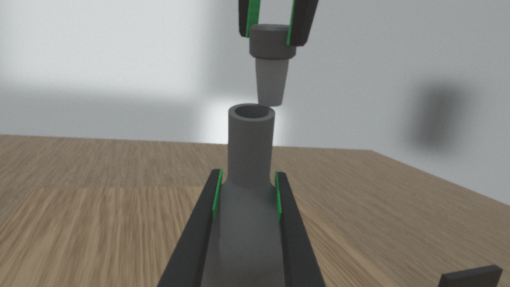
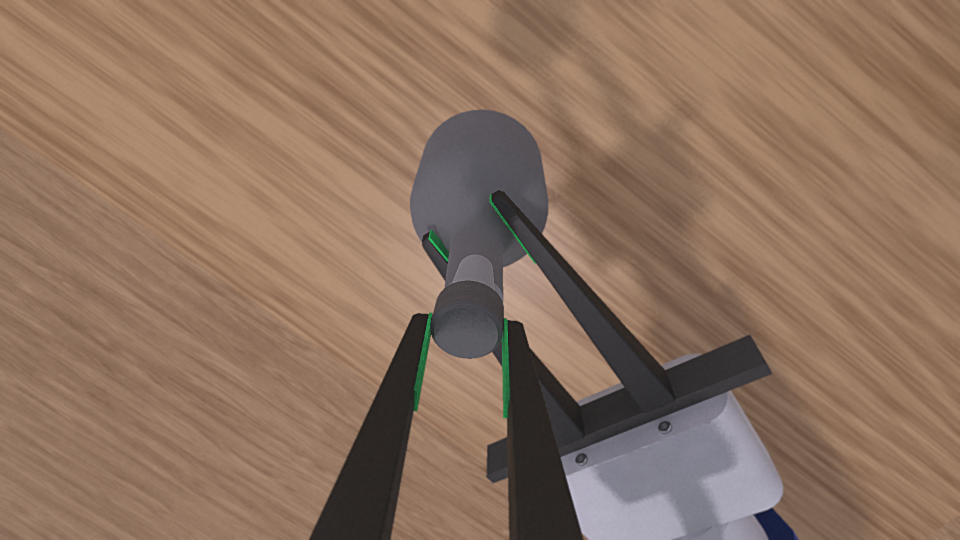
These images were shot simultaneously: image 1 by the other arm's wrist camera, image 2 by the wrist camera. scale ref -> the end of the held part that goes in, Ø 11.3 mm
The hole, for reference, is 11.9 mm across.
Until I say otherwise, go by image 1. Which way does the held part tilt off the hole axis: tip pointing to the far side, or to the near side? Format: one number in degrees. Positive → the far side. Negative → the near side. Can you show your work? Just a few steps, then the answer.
If it were straight, the held part would be seen about 70° from end-on
It's seen about 72° from end-on
Its back end leans 72 - 70 = 2° to the far side, so its tip points to the near side
So: -2

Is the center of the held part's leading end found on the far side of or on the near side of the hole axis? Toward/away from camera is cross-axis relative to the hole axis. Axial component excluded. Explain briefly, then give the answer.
Image 1: tip at (269, 103), hole at (251, 111)
Image 2: tip at (476, 269), hole at (473, 300)
Let g be the gap along the axis, d the offset away from image 1's camera, and s the offset to the right in image 1
s ≈ 6.2 mm
In image 1 it looks 3.4 mm out along the axis: 0.93 g + 0.38 d - 0.01 s = 3.4
In image 2 it looks -8.0 mm out along the axis: 0.6 g - 0.65 d - 0.47 s = -8.0
Solving: g = 0.4 mm, d = 8.2 mm
So: Far side

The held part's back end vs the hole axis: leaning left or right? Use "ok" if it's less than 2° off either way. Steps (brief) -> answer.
Tip at (269, 103)
20 mm back along its center line: (272, 45)
If it were straight, that would be at (274, 46)
The difference has a component of 1.6 px left
At about 3.01 px/mm, that's 1.6 / 3.01 = 0.5 mm
Its back end leans asin(0.5 / 20) = 1° that way, so its tip points right
So: ok
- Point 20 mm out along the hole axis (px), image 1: (254, 50)
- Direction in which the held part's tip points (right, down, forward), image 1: [-0.03, 0.90, 0.43]
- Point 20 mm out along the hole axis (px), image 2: (469, 351)
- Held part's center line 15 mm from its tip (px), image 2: (470, 303)
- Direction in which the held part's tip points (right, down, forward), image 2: [0.08, -0.53, 0.84]
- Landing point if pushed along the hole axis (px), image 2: (476, 268)
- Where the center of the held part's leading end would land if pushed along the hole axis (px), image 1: (269, 104)
